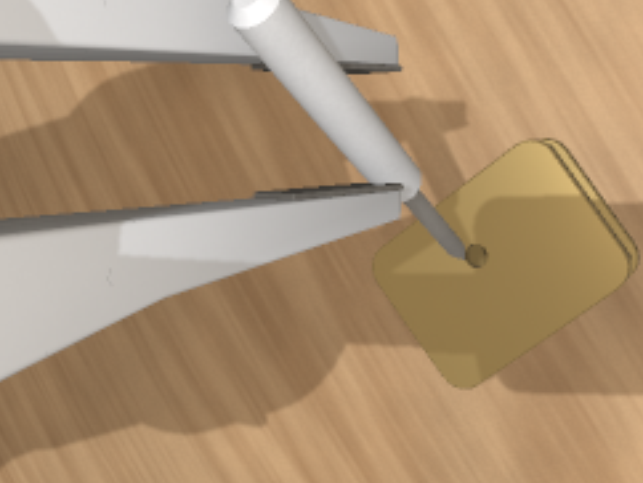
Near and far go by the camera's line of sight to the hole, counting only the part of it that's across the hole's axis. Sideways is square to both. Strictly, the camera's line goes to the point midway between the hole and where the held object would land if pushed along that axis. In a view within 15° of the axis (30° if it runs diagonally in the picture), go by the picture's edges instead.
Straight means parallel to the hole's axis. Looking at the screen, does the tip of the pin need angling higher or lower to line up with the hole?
Higher

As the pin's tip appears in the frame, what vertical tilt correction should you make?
Tip tilted up
